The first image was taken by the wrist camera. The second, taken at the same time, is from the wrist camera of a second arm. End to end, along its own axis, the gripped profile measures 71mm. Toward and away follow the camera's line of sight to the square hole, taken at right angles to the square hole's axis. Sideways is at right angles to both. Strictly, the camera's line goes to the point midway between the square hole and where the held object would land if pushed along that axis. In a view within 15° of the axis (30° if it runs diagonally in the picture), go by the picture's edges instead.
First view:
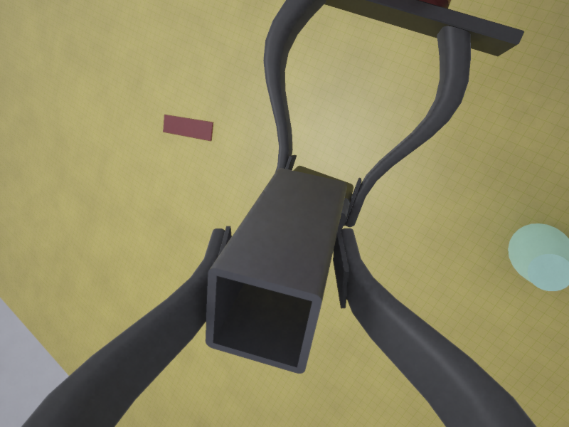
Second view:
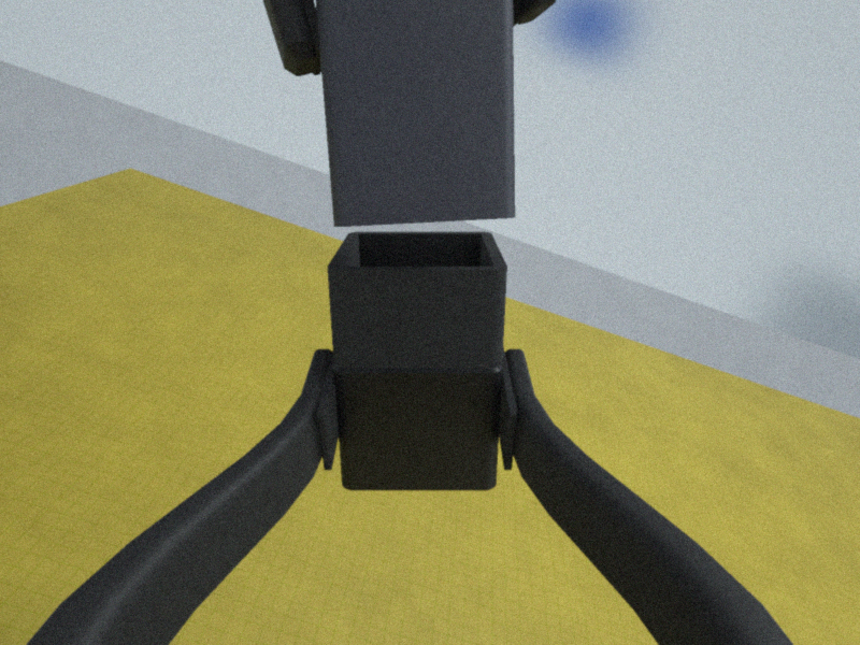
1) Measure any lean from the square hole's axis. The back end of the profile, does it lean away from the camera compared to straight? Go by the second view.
Yes
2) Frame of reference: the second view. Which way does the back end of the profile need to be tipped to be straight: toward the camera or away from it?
The back end needs to be tipped toward the camera.
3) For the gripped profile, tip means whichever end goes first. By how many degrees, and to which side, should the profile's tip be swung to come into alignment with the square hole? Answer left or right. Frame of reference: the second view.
2 degrees, left
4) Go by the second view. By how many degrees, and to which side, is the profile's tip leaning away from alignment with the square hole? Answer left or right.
2 degrees, right
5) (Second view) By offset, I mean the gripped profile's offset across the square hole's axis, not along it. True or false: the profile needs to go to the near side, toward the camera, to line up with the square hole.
False
